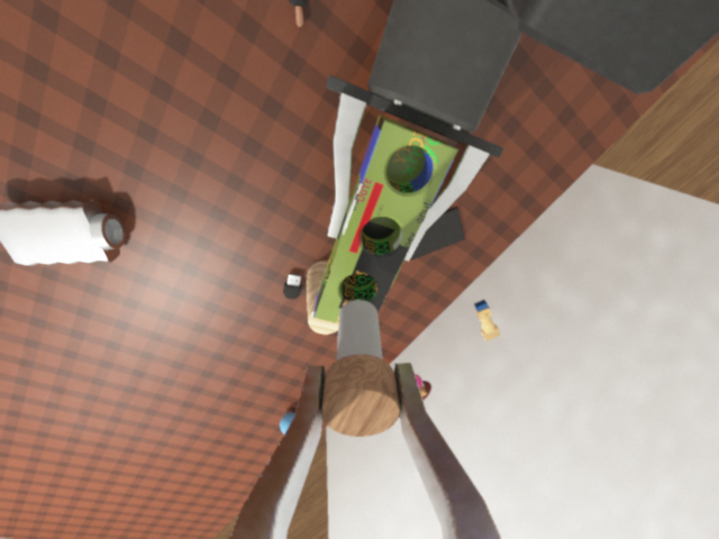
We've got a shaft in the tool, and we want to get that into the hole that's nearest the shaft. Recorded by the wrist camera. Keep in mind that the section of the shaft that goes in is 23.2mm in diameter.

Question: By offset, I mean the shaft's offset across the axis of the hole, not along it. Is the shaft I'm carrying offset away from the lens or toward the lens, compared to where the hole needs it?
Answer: It's offset toward the lens.
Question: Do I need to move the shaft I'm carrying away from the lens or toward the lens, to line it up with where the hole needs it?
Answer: I need to move it away from the lens.
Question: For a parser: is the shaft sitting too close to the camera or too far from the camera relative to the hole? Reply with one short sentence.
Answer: It is too close to the camera.
